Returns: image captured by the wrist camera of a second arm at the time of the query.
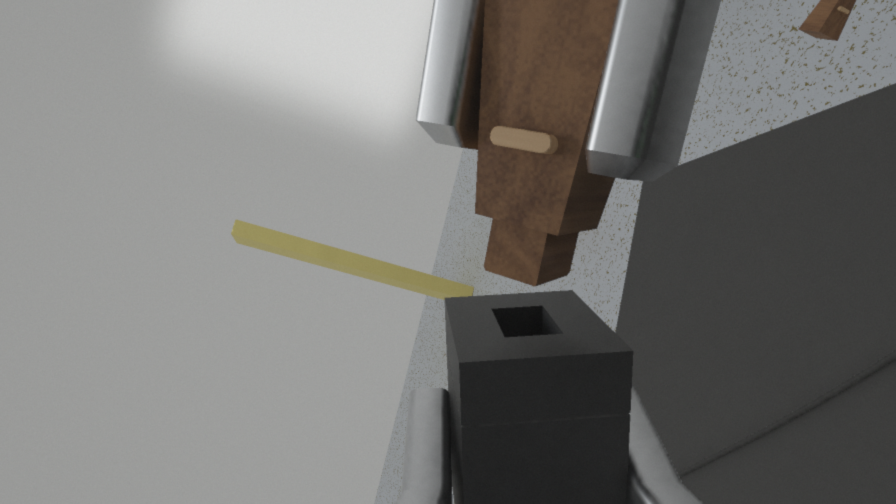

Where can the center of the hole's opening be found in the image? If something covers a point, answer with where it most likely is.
(525, 320)

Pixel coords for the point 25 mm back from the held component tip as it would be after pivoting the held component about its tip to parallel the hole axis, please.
(526, 41)

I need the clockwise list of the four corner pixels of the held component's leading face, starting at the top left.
(485, 270), (521, 261), (567, 275), (535, 286)

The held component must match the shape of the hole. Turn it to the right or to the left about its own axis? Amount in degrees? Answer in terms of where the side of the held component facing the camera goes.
Right, 38°

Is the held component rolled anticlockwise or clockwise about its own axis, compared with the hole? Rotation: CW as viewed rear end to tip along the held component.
Clockwise

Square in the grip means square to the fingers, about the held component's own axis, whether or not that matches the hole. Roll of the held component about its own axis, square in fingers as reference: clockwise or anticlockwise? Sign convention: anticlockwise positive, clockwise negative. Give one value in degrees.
0

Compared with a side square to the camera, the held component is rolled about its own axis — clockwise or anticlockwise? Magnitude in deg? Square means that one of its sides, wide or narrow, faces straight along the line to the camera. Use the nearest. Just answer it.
Clockwise, 23°

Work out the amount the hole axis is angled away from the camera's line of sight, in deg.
69°

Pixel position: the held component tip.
(527, 273)

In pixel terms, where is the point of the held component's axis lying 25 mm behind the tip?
(575, 45)

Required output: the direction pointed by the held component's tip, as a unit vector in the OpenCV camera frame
[-0.17, 0.96, 0.22]

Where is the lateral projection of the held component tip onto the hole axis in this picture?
(524, 269)

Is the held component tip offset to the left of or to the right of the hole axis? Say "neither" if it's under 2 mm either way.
neither

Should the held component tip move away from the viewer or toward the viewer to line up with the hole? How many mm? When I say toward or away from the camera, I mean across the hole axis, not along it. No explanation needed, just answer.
Away, 1.8 mm

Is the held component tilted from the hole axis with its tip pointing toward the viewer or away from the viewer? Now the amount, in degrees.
Toward, 2°

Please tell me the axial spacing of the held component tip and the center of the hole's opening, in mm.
6.4 mm

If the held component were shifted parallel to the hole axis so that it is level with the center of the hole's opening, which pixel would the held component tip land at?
(527, 325)
